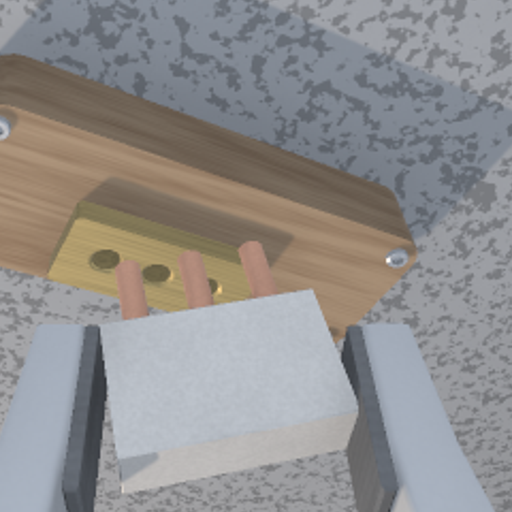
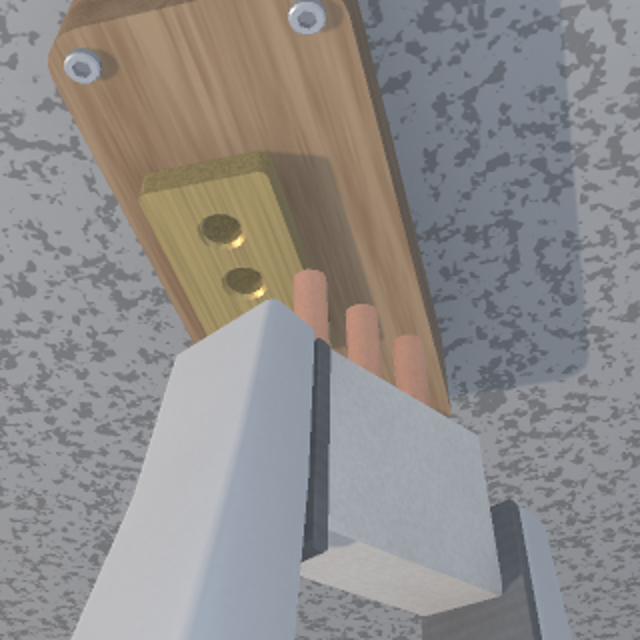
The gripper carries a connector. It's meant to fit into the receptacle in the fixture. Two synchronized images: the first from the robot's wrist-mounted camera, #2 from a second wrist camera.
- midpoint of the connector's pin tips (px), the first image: (189, 258)
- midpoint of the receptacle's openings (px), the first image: (156, 275)
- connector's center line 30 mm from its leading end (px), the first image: (226, 400)
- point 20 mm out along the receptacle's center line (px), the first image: (158, 351)
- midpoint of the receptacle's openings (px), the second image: (244, 283)
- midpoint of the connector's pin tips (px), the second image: (361, 312)
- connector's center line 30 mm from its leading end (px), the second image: (376, 507)
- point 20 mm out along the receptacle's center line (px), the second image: (235, 379)
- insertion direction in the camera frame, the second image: [-0.01, -0.66, 0.75]
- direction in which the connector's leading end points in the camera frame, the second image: [-0.05, -0.78, 0.63]
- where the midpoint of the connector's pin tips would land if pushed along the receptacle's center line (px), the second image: (358, 253)
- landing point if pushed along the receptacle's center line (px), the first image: (186, 212)
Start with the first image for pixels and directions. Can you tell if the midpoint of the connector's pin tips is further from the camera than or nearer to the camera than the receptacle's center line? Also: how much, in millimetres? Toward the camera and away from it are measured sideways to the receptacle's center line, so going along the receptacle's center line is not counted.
nearer, 18.9 mm
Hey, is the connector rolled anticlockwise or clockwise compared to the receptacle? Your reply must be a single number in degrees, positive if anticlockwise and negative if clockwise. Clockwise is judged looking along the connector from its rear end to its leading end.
26
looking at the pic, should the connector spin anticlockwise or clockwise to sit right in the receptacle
clockwise
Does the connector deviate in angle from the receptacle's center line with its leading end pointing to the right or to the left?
left
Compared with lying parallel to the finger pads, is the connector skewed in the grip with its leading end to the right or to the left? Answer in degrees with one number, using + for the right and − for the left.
-12
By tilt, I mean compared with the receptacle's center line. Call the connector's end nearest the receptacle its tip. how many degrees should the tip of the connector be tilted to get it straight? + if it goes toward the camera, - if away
-4°
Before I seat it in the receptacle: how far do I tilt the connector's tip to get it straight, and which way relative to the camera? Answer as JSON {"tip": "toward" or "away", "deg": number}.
{"tip": "away", "deg": 4}
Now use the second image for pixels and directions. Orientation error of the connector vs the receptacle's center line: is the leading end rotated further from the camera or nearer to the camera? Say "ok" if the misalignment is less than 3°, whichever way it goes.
nearer
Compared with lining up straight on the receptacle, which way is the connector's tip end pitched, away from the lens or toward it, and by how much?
Toward the lens, 9°
